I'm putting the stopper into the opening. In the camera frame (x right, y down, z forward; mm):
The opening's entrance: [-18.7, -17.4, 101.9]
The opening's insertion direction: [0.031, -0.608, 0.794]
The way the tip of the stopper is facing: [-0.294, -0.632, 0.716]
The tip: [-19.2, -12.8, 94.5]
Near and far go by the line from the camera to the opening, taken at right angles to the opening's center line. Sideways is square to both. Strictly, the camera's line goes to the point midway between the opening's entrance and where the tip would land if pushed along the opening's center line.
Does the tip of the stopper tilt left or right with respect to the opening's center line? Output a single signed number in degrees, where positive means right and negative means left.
-19
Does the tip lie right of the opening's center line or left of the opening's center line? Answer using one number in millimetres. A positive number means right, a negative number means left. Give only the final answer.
-0.5
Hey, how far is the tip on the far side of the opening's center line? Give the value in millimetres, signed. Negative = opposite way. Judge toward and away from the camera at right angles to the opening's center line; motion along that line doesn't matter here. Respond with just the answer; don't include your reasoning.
-0.6
